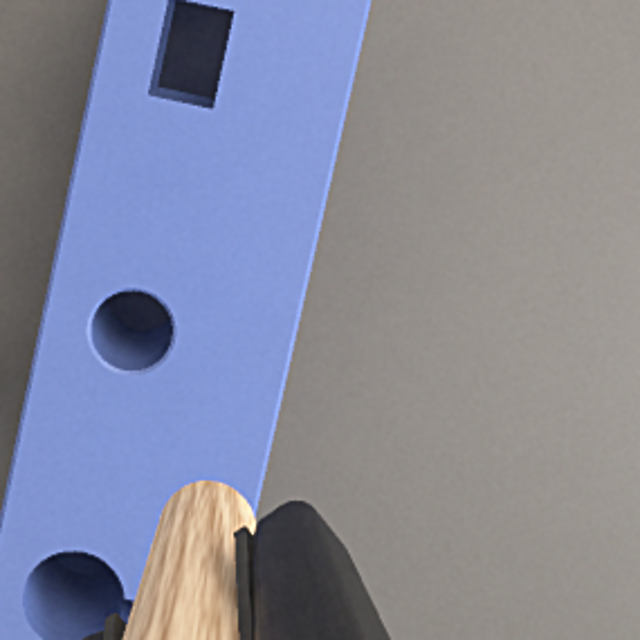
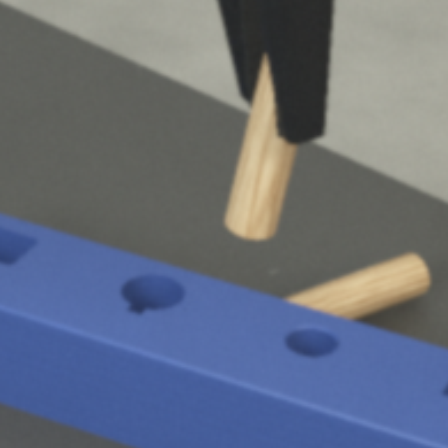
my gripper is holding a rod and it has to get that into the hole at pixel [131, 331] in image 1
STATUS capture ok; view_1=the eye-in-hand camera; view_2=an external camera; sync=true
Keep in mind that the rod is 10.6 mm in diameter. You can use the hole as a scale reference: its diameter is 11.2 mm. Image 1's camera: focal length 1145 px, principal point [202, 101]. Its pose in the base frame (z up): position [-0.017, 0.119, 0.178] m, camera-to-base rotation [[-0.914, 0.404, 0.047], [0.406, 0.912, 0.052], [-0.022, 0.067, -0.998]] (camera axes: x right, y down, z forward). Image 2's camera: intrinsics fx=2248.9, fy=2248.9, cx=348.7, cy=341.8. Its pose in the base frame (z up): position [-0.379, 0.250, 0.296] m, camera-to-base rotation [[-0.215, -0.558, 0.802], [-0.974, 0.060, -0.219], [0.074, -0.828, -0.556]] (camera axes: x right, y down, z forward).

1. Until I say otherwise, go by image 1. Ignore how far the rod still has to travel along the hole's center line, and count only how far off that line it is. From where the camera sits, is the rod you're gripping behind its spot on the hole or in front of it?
Behind

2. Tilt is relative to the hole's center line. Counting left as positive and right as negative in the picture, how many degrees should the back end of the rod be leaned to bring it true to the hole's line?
-3°

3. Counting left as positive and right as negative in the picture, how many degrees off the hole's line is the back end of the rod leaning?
3°

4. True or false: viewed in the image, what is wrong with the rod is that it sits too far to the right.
True

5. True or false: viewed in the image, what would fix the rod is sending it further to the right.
False

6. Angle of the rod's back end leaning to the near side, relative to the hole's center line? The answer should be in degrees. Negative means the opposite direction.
9
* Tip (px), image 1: [207, 531]
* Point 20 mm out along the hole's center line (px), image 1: [117, 377]
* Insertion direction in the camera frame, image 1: [0.02, -0.07, 1.00]
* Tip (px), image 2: [250, 225]
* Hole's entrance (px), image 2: [311, 340]
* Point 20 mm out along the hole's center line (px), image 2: [317, 262]
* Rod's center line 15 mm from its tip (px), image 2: [265, 162]
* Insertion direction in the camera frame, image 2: [-0.07, 0.83, 0.56]
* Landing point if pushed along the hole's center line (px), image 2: [242, 358]
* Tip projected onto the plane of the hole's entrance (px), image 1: [211, 423]
